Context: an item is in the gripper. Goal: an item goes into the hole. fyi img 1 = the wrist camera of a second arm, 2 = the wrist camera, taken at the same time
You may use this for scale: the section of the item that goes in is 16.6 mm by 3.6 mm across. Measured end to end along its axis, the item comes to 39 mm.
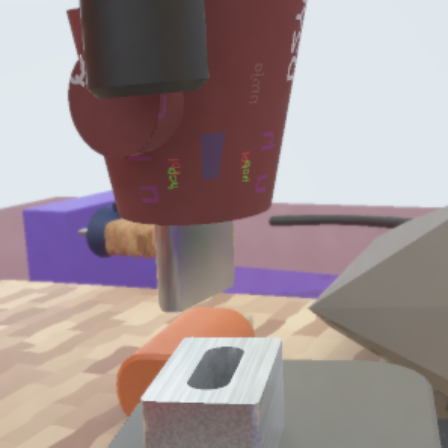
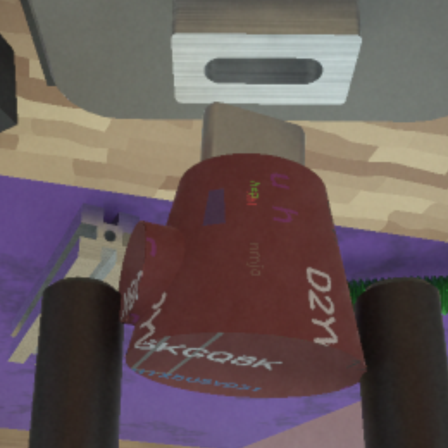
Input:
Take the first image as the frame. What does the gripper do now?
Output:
Tilt the item's back end 3° away from the camera, pivoting on its tip. Twist it 21° counterclockwise, as seen from its back end. Move the item 2.0 mm right and 1.1 mm away from the camera. Then push it straight in.
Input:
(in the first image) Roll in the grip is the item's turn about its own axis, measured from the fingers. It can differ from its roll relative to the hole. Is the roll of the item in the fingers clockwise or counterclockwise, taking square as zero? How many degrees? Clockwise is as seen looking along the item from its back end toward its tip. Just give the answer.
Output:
clockwise, 21°
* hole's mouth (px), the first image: (216, 366)
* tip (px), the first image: (198, 296)
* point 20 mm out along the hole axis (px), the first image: (209, 229)
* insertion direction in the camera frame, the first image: [0.08, 0.97, 0.22]
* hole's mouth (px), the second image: (263, 71)
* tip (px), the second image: (255, 120)
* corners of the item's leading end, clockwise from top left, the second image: (212, 99), (306, 127), (295, 139), (203, 112)
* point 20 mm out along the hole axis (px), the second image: (265, 179)
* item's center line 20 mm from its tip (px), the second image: (250, 239)
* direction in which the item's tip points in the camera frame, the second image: [0.05, -0.95, 0.31]
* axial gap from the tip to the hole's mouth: 10.7 mm
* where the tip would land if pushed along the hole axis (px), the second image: (254, 63)
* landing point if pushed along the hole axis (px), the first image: (202, 369)
